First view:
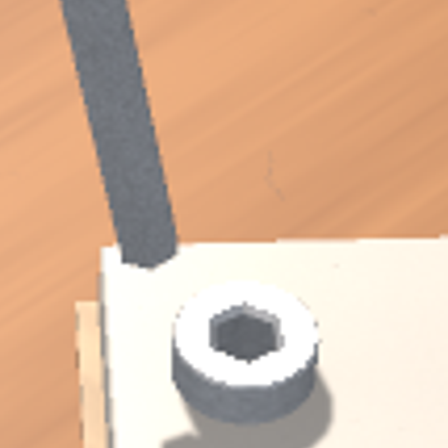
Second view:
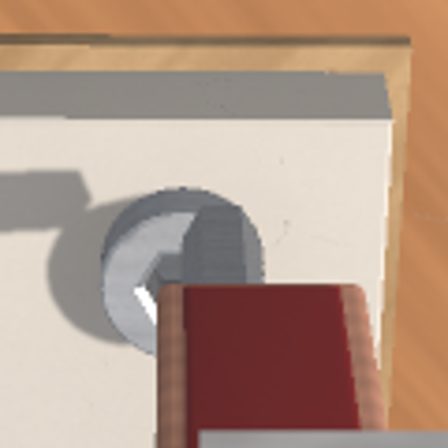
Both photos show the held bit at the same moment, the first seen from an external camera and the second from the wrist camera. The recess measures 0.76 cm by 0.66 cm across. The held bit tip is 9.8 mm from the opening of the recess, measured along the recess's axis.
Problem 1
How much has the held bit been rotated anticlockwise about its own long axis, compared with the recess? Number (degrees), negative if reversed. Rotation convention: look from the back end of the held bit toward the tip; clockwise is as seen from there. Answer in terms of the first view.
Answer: 0

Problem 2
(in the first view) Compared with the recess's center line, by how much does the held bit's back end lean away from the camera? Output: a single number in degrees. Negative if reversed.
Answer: -1

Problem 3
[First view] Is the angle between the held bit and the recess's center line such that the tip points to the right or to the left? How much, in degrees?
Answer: Right, 10 degrees

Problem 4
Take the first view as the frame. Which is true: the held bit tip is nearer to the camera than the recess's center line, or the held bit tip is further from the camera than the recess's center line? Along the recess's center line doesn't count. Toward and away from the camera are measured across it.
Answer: Further
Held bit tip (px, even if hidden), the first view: (150,249)
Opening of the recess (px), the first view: (246,332)
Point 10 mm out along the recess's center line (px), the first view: (250,269)
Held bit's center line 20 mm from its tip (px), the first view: (119,115)
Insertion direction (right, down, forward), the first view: [-0.04, 0.66, 0.75]
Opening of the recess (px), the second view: (182,290)
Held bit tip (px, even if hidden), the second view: (220,236)
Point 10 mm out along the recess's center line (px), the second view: (181,339)
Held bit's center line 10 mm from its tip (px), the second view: (222,268)
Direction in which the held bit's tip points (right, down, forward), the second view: [0.01, -0.38, 0.93]
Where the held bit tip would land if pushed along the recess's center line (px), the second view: (220,190)
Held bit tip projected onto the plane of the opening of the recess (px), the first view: (148,311)
